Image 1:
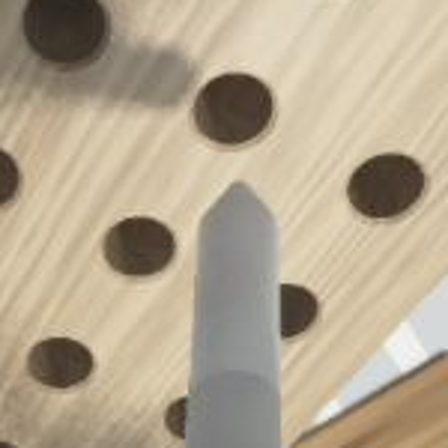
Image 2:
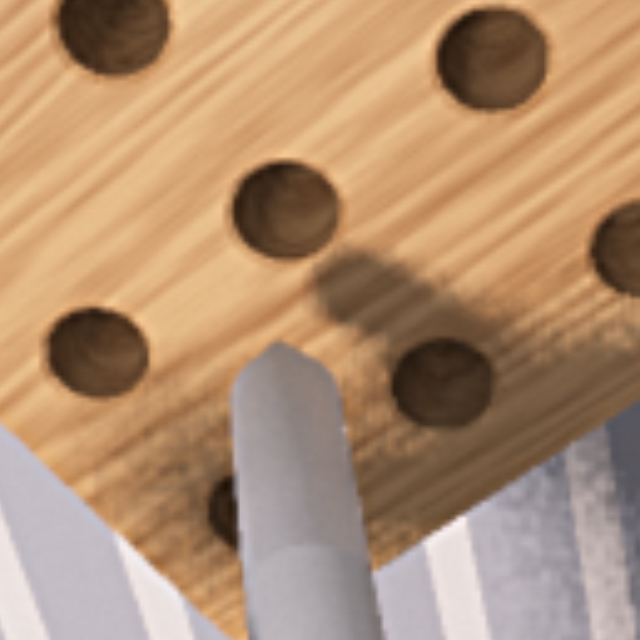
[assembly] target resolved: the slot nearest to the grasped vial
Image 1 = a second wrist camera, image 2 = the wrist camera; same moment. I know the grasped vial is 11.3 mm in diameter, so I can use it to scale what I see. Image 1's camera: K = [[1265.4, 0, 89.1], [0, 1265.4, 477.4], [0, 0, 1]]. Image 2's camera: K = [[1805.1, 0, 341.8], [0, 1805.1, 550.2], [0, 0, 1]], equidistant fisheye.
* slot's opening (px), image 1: (233, 112)
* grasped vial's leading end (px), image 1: (239, 188)
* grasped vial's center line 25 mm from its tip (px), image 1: (236, 300)
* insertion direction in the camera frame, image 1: [0.00, -0.72, 0.69]
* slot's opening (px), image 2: (285, 214)
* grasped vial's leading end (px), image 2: (278, 352)
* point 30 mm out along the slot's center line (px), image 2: (276, 333)
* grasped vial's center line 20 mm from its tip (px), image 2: (291, 450)
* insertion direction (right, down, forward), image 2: [0.01, -0.57, 0.82]
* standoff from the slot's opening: 27.1 mm
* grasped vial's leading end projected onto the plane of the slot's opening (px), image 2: (286, 243)
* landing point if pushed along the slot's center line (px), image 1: (225, 92)

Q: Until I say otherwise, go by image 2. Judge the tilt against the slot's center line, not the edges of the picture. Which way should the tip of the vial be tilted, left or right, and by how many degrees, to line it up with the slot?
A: Right, 6 degrees

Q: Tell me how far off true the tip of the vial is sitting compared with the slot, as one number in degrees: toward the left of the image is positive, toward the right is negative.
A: 6°

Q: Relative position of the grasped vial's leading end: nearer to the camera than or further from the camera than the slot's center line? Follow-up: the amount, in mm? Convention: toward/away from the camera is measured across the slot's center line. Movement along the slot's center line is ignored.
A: 3.8 mm further

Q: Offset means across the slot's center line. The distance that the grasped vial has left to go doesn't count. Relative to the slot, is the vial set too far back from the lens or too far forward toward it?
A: Too far back from the lens, 3.8 mm.

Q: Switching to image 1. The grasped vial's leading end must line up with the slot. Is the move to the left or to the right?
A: right

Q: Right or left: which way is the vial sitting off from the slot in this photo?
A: left
